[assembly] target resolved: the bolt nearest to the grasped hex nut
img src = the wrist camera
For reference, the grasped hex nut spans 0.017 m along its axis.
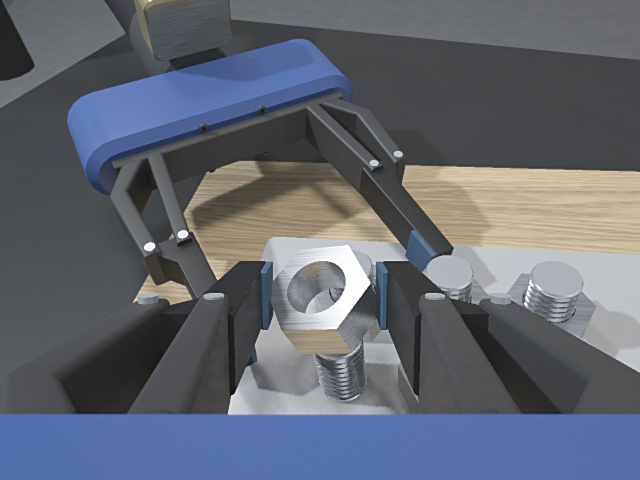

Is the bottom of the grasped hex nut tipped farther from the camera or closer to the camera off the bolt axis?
farther

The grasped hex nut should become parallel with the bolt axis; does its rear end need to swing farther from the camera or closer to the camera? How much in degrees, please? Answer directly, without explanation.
farther, 4°

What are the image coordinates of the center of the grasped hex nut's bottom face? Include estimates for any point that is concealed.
(332, 312)

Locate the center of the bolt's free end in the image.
(336, 336)

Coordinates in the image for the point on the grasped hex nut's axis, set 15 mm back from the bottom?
(318, 289)

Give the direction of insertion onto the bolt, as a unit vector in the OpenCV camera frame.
[0.10, 0.71, 0.70]

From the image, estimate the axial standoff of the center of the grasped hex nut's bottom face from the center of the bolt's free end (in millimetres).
15 mm

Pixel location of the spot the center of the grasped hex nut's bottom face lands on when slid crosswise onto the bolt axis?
(333, 312)

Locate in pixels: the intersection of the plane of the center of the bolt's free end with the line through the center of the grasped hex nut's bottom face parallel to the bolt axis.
(335, 336)

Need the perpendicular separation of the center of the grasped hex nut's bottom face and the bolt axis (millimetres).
0 mm
